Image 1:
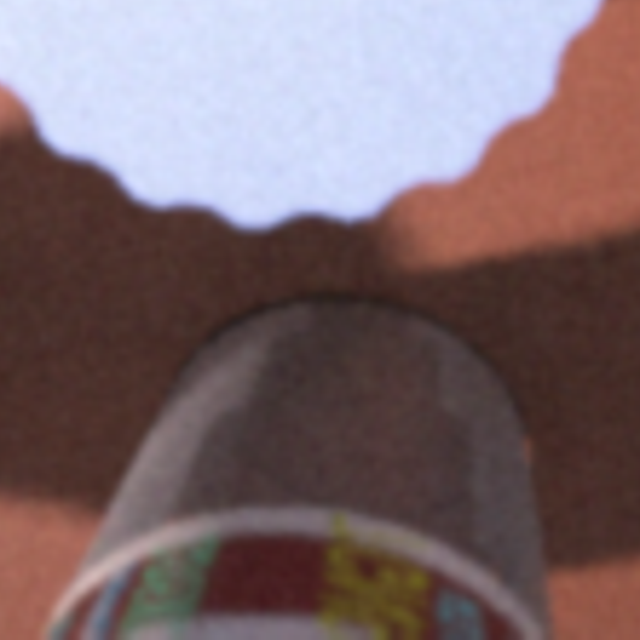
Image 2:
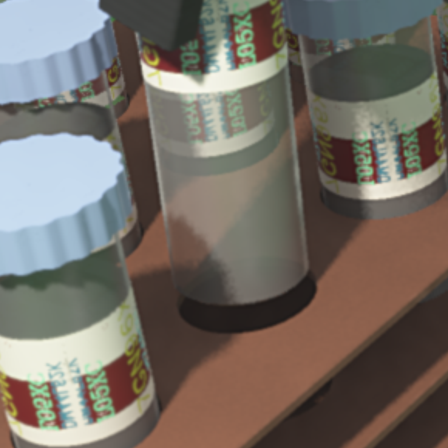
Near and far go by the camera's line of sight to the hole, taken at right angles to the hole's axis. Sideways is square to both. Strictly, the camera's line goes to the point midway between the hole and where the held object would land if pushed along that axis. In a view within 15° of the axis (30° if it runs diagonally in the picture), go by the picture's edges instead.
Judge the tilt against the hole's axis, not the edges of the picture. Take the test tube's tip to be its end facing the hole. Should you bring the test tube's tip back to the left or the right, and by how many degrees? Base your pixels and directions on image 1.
The right, 4°

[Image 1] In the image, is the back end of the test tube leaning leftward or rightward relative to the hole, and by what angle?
Rightward, 4°

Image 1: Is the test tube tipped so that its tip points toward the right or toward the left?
Its tip points toward the left.

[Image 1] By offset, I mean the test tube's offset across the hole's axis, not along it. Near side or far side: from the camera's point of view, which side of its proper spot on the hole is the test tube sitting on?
Near side
